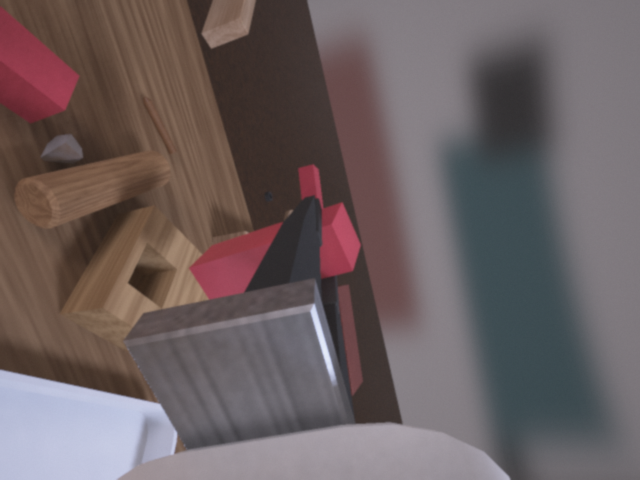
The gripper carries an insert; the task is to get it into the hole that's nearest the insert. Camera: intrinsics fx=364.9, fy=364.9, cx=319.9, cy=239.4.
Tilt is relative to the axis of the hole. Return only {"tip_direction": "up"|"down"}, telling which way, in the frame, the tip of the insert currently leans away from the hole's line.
{"tip_direction": "down"}
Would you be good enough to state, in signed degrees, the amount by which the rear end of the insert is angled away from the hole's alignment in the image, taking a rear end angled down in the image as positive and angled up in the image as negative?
-6°
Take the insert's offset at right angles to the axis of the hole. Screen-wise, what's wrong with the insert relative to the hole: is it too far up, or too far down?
It's too far down on the screen.
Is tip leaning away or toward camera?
away
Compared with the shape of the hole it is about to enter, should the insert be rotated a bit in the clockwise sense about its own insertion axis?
No
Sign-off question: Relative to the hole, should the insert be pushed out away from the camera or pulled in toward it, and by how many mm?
In toward the camera, 4 mm
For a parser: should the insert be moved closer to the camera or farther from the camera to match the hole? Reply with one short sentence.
It should be moved closer to the camera.
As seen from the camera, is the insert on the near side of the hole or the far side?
far
